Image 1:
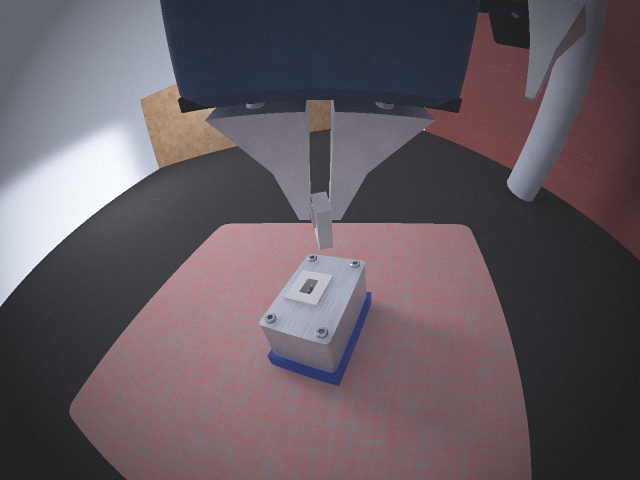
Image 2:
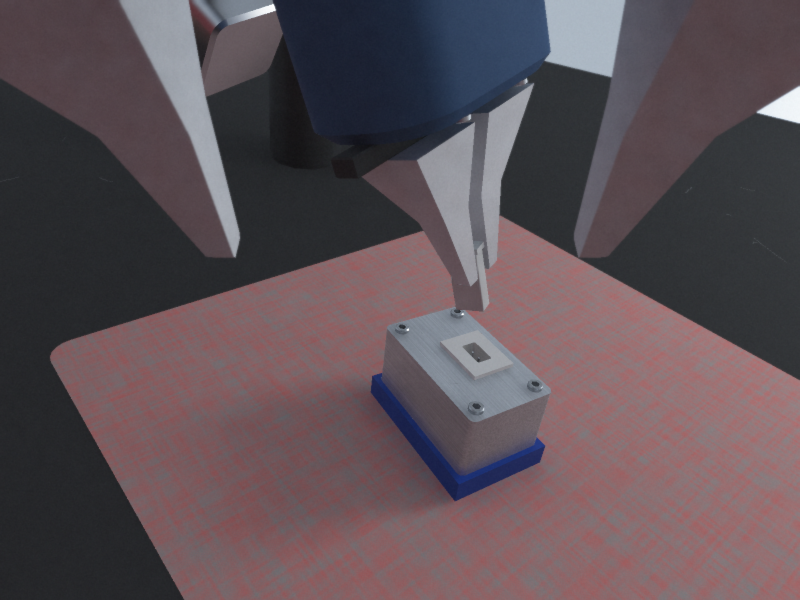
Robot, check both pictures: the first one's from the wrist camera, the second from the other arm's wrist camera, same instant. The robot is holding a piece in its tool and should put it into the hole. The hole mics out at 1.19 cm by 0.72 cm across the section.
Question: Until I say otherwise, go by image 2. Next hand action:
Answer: Swing the piece's tail end 17° right and 3° to the near side, pivoting on its lower end. Turn it 33° clockwise, as seen from its tail end. Shift the piece 5.1 mm right and 11.5 mm to the far side. Then push it straight in.
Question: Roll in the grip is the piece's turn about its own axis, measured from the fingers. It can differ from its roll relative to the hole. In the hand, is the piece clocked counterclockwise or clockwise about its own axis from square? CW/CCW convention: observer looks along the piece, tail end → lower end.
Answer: counterclockwise
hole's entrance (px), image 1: [309, 286]
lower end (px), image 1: [323, 240]
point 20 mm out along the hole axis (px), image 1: [302, 258]
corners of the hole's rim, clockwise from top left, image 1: [307, 278], [318, 280], [310, 294], [299, 291]
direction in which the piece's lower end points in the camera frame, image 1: [0.06, 0.65, 0.76]
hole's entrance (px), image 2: [476, 352]
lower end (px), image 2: [472, 306]
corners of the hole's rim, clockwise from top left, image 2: [461, 346], [474, 342], [491, 358], [478, 362]
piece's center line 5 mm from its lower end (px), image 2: [470, 294]
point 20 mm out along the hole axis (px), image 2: [484, 313]
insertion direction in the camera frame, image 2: [-0.10, 0.82, 0.56]
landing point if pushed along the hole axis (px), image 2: [460, 366]
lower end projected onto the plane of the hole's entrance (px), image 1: [330, 283]
